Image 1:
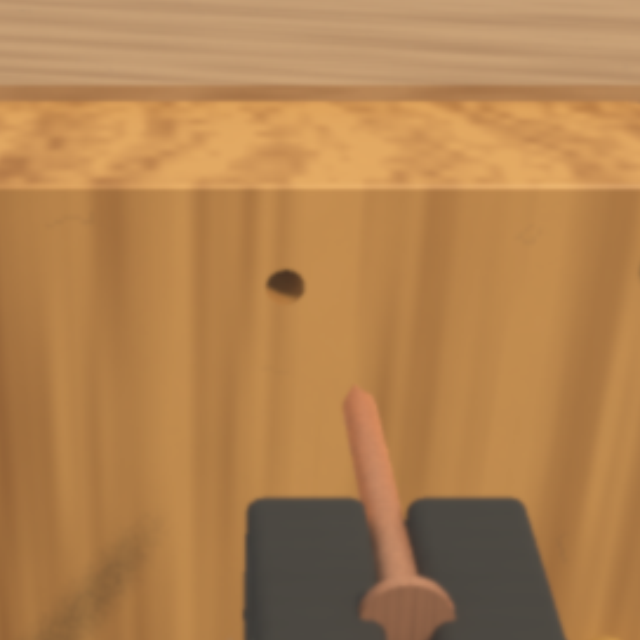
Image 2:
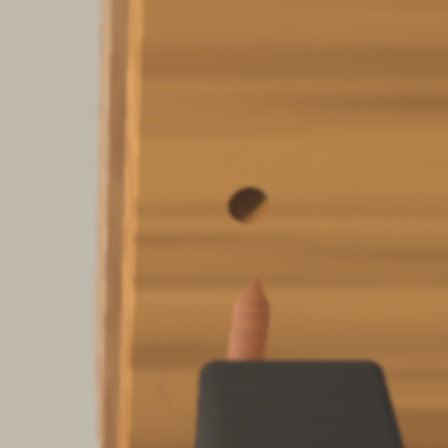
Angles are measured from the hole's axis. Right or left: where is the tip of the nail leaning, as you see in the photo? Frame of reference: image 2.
right

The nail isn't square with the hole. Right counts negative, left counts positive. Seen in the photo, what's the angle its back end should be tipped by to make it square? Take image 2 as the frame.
-9°

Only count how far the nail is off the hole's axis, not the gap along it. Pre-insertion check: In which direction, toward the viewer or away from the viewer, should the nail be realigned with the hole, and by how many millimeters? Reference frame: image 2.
Away from the viewer, 4.4 mm

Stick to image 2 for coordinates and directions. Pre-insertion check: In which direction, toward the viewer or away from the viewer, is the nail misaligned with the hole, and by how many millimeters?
Toward the viewer, 4.4 mm

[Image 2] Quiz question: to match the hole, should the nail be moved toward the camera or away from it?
Away from it
